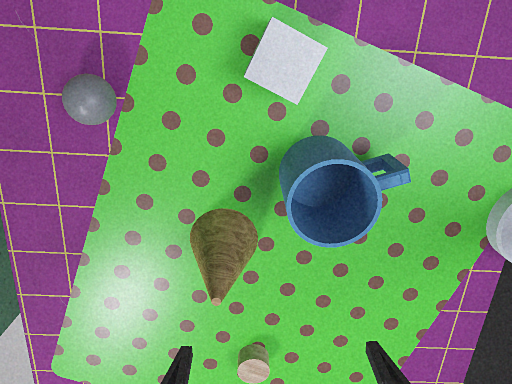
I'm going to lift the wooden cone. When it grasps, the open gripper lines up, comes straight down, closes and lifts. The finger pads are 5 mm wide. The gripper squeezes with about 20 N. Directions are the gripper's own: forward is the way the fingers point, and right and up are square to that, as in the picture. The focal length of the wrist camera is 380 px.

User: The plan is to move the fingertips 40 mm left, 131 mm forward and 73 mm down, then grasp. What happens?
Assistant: It's held firmly, and lifts cleanly.
